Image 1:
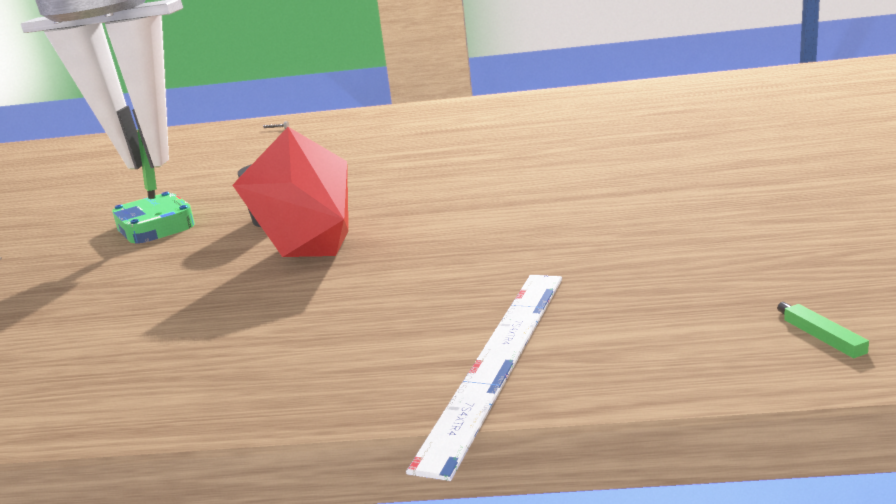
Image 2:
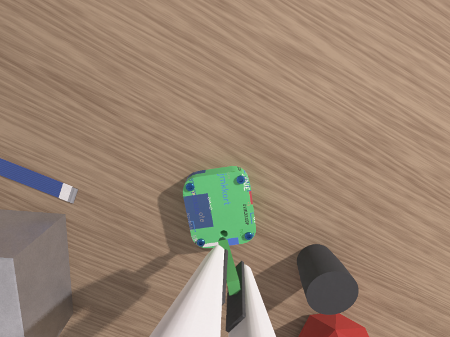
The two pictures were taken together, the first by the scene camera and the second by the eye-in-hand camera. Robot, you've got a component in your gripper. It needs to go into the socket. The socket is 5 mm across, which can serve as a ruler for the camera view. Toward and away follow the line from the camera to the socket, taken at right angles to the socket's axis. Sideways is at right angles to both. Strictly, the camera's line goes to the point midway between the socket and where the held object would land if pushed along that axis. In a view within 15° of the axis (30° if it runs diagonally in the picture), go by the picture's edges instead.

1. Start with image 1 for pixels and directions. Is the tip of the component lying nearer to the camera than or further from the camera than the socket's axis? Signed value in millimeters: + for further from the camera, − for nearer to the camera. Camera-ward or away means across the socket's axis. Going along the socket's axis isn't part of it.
1.5

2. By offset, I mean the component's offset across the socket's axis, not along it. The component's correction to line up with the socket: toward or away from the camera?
Toward

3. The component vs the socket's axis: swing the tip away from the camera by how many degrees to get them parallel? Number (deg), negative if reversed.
2
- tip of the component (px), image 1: [151, 198]
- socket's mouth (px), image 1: [157, 214]
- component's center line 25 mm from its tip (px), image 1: [147, 159]
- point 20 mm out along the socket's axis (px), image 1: [150, 184]
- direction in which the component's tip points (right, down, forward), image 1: [0.01, 0.95, 0.33]
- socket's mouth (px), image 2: [223, 233]
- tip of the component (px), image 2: [222, 240]
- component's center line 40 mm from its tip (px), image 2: [232, 282]
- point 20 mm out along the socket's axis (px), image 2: [224, 251]
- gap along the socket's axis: 10.5 mm
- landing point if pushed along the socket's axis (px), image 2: [222, 231]
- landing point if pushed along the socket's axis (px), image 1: [156, 213]

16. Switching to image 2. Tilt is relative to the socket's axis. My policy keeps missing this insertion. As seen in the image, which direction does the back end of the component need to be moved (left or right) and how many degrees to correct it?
Left, 7 degrees
